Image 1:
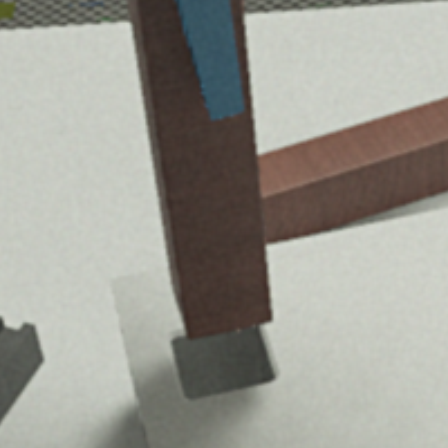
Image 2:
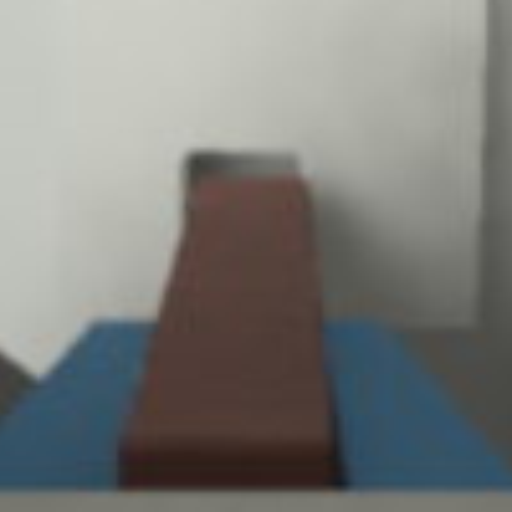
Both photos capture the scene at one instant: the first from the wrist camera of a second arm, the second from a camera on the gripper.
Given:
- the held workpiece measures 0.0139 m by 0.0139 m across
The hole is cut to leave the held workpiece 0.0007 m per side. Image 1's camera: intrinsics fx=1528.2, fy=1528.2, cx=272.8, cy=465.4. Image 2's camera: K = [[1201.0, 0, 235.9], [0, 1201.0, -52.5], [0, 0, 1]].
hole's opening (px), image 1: (221, 356)
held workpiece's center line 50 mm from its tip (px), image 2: (238, 405)
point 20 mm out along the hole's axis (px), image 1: (208, 264)
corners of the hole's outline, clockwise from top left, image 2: (186, 154), (301, 157), (298, 270), (184, 267)
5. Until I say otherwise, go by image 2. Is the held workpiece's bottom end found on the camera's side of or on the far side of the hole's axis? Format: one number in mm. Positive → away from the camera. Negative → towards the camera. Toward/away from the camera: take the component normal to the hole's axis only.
-1
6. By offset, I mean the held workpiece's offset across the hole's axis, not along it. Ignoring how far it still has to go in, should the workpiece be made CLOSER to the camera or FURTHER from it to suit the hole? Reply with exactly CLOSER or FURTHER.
FURTHER
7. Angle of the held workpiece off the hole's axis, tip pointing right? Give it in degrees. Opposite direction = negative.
2
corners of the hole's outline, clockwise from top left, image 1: (168, 334), (257, 316), (276, 378), (184, 398)
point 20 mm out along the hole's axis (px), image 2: (243, 261)
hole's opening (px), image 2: (242, 212)
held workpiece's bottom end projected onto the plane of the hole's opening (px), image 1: (229, 359)
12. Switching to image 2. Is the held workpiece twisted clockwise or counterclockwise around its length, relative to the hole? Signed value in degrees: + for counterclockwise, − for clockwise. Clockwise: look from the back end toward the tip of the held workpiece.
1
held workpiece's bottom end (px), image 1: (222, 306)
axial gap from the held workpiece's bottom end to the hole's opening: 12 mm
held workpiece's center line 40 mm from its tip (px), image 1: (194, 88)
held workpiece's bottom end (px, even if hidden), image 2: (252, 231)
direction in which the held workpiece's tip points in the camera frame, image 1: [0.07, 0.69, 0.72]
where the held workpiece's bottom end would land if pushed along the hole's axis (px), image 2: (251, 204)
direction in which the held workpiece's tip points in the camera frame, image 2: [0.04, -0.05, 1.00]
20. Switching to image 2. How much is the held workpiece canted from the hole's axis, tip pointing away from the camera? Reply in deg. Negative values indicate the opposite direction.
1
